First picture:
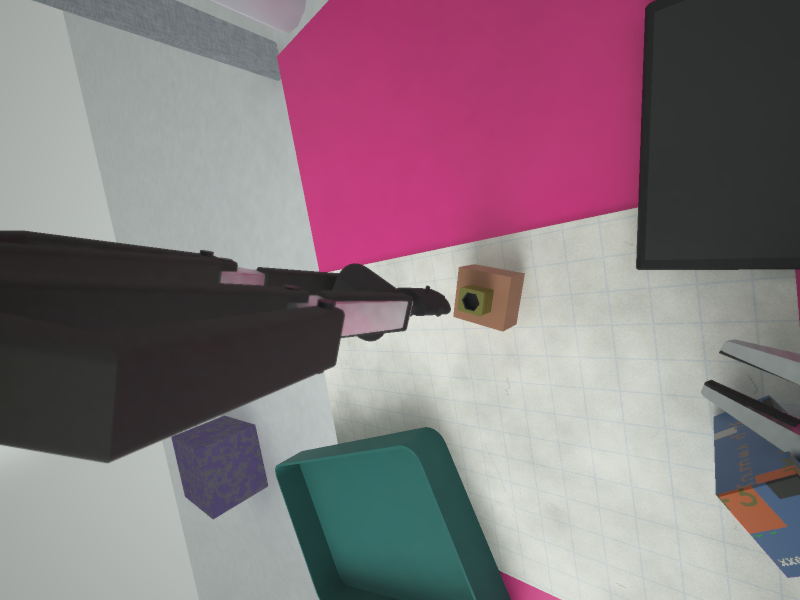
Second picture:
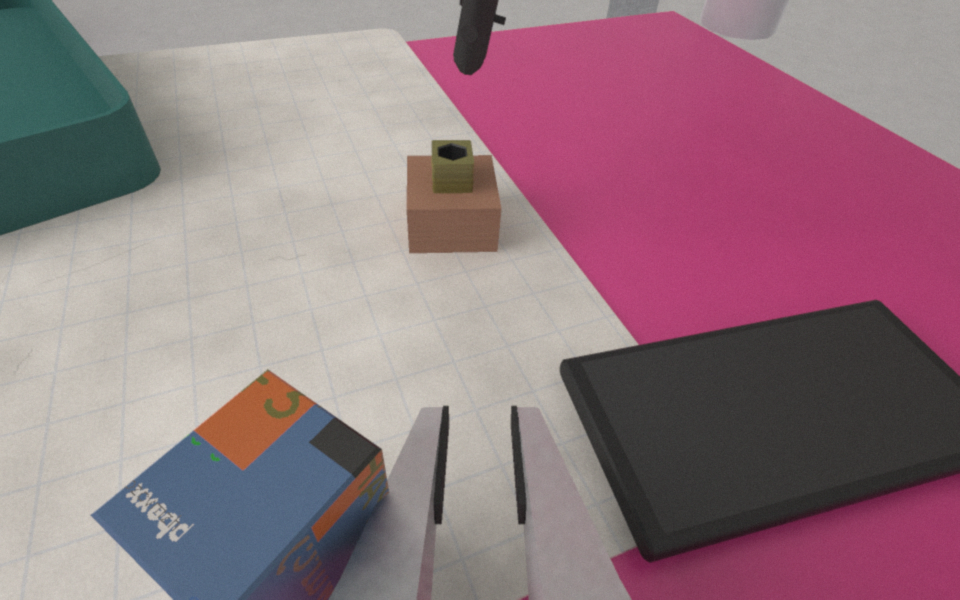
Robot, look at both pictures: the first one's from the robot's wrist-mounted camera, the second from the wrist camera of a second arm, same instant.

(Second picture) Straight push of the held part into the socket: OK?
Not yet. Swing the held part's back end 10 degrees left, pivoting on its tip. Twist it 17 degrees counterclockwise, as seen from its back end. Move the held part 4.3 mm left and 3.3 mm to the near side. Then guide it straight in.
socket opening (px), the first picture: (470, 301)
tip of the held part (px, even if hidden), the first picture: (441, 301)
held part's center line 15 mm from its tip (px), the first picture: (425, 301)
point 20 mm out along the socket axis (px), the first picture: (452, 307)
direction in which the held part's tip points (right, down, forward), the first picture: [0.63, 0.00, 0.78]
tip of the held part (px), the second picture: (466, 72)
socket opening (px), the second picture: (452, 151)
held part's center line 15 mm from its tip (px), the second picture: (475, 25)
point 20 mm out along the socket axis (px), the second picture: (452, 99)
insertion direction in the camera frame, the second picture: [-0.05, 0.69, 0.72]
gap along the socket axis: 28.1 mm
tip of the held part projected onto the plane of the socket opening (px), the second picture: (464, 147)
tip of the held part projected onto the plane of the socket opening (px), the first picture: (467, 293)
